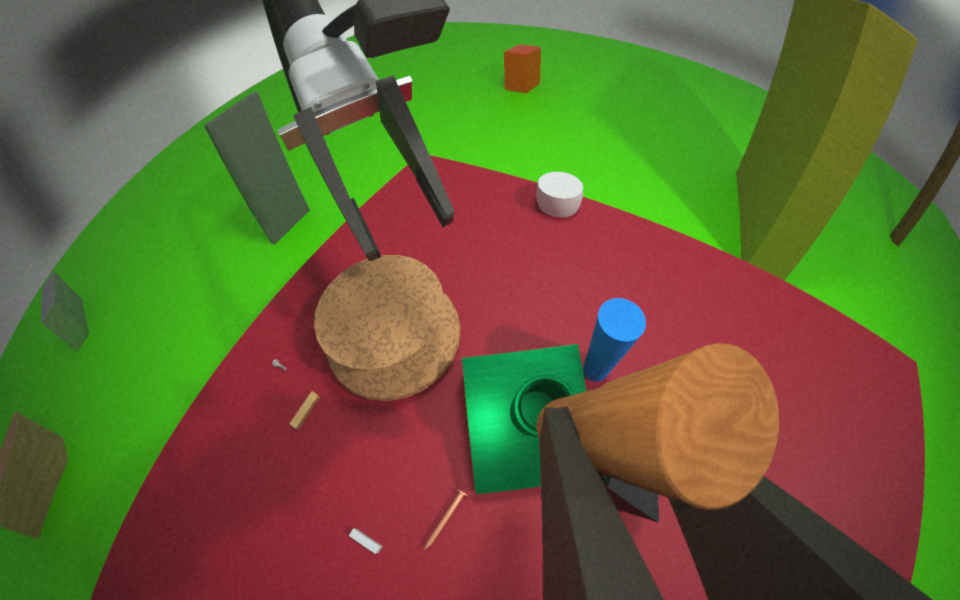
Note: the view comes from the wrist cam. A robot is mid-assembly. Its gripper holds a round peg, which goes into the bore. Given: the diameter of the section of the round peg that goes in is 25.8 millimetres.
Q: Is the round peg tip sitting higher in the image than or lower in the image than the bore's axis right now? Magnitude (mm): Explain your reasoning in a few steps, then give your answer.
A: Leading end at (563,425), bore at (545,405)
Gap along the axis ≈ 40.8 mm
Pushed straight in, it lands at (549,427)
Its miss has a component of 21.8 px down in the image
Scale that way ≈ 1.7 px/mm
Offset = 21.8 / 1.7 = 12.8 mm
So: Lower, 12.8 mm

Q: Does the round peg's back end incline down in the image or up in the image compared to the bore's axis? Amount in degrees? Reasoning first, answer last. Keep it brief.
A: Leading end at (563,425)
50 mm back along its center line: (599,427)
If it were straight, that would be at (592,421)
The difference has a component of 6.1 px down in the image
At about 2.99 px/mm, that's 6.1 / 2.99 = 2.0 mm
Its back end leans asin(2.0 / 50) = 2° that way, so its leading end points up in the image
So: Down, 2°

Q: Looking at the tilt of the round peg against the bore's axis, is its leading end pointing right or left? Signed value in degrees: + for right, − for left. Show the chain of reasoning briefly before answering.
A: Leading end at (563,425)
50 mm back along its center line: (599,427)
If it were straight, that would be at (592,421)
The difference has a component of 6.8 px right
At about 2.89 px/mm, that's 6.8 / 2.89 = 2.4 mm
Its back end leans asin(2.4 / 50) = 3° that way, so its leading end points left
So: -3

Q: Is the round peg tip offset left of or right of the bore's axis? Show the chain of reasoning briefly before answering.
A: Leading end at (563,425), bore at (545,405)
Gap along the axis ≈ 40.8 mm
Pushed straight in, it lands at (549,427)
Its miss has a component of 2.9 px right
Scale that way ≈ 1.71 px/mm
Offset = 2.9 / 1.71 = 1.7 mm
So: Right

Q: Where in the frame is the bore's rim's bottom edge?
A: (546,430)

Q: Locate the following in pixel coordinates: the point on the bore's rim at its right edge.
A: (569,404)

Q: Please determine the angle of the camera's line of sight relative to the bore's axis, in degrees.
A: 10°

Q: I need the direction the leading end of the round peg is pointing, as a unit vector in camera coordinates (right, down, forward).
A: [-0.01, 0.33, 0.94]

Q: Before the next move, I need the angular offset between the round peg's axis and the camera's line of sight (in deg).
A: 14°

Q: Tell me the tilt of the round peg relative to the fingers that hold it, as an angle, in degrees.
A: 33°

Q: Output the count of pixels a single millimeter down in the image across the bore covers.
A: 1.7
